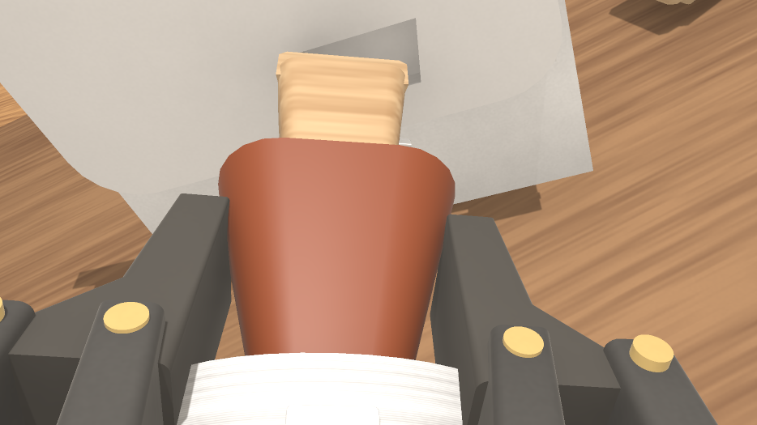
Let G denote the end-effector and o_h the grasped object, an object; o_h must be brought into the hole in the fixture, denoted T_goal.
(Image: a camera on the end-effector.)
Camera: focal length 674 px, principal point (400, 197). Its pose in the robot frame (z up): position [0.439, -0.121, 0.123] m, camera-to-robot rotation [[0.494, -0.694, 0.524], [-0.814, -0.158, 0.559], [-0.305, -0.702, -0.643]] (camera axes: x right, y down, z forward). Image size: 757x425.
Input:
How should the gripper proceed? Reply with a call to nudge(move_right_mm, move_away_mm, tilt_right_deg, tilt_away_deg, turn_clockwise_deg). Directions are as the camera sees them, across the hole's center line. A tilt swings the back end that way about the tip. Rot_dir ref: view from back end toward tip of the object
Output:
nudge(5.1, -2.7, -2, -2, -25)
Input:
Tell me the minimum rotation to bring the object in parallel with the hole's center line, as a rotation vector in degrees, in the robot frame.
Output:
[-1, 2, -1]
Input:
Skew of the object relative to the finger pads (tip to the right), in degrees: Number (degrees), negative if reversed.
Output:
-2
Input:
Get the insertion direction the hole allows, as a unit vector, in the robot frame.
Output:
[0.85, 0.53, 0.00]
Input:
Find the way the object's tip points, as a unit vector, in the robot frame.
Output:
[0.84, 0.55, 0.04]
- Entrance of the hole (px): (367, 66)
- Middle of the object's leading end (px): (341, 82)
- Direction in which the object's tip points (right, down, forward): [-0.04, -0.70, 0.72]
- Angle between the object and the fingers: 14 deg
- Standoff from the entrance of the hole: 3 mm
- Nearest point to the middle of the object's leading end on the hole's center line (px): (366, 73)
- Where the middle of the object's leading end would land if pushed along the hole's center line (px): (342, 74)
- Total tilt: 3 deg
